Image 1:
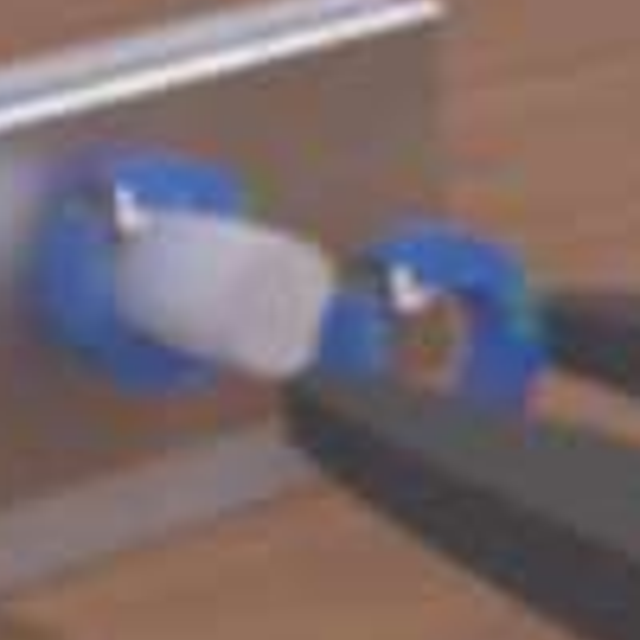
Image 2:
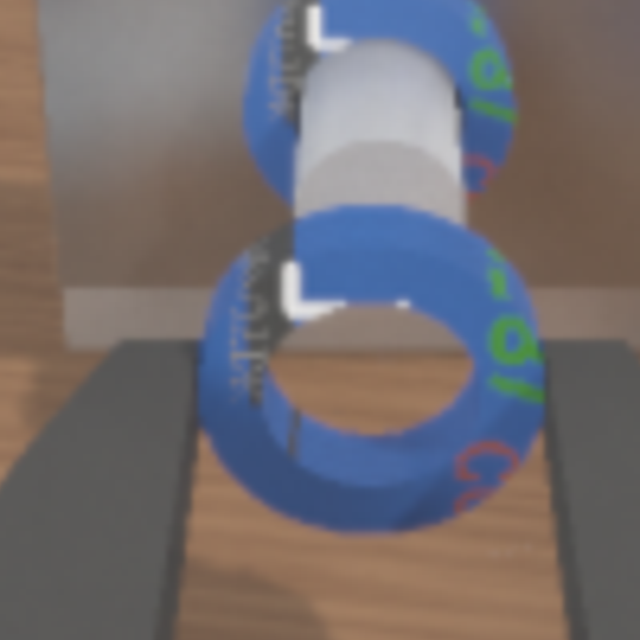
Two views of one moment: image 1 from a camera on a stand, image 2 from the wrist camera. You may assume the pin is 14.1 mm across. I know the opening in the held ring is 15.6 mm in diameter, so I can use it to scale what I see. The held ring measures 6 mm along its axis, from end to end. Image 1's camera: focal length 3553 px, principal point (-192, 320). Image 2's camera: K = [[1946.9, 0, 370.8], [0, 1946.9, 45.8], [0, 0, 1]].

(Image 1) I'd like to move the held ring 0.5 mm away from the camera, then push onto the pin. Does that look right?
Yes. It's already straight, so go ahead.
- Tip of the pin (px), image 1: (282, 308)
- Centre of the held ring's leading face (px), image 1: (406, 348)
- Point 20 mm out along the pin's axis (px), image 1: (417, 346)
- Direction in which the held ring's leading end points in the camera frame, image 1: [-0.54, -0.19, 0.82]
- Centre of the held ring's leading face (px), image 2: (371, 347)
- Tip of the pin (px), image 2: (379, 214)
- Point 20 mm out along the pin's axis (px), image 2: (380, 351)
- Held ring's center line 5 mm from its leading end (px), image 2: (371, 386)
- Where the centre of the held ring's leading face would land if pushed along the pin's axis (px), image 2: (371, 216)
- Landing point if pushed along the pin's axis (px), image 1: (277, 311)
